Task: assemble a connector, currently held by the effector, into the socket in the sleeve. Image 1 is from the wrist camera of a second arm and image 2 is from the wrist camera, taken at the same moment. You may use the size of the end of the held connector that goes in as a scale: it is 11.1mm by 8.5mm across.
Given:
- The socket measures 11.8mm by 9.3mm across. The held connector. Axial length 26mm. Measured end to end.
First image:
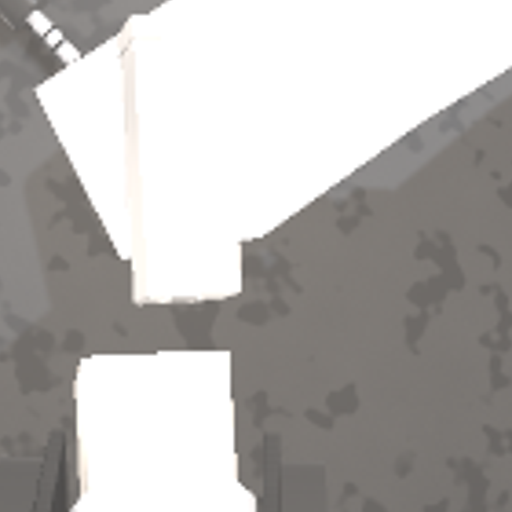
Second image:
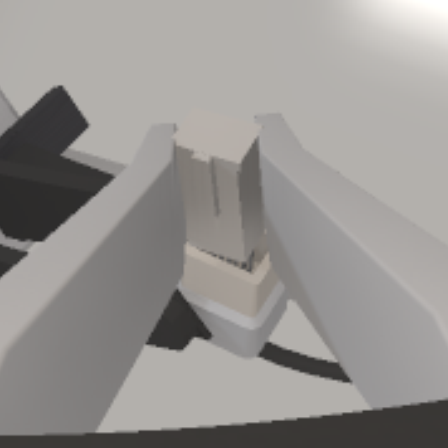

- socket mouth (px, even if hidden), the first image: (149, 367)
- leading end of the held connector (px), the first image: (187, 299)
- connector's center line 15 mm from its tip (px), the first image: (177, 138)
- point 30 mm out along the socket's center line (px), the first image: (131, 54)
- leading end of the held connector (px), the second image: (227, 237)
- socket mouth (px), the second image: (236, 242)
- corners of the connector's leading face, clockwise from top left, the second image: (209, 212), (266, 229), (245, 264), (187, 245)
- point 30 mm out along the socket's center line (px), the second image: (245, 134)
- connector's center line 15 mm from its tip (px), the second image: (220, 180)
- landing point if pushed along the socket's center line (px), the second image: (225, 257)
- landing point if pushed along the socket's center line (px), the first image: (191, 365)

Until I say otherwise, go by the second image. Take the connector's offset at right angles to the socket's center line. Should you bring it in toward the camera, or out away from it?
Out away from it

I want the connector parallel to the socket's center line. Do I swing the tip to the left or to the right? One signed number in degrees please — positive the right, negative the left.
-6

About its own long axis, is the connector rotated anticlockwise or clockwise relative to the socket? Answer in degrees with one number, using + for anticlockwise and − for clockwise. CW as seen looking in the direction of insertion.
+3

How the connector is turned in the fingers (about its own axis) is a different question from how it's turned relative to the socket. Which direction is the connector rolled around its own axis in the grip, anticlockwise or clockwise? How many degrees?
29° clockwise

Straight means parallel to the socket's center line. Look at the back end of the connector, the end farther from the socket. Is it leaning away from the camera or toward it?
Away

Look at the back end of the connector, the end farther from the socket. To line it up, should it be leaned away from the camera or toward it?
Toward it

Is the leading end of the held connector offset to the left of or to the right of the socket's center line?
left

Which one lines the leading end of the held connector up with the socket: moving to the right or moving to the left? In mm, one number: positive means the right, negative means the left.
+1.7

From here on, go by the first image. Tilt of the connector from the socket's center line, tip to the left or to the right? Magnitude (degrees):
0°
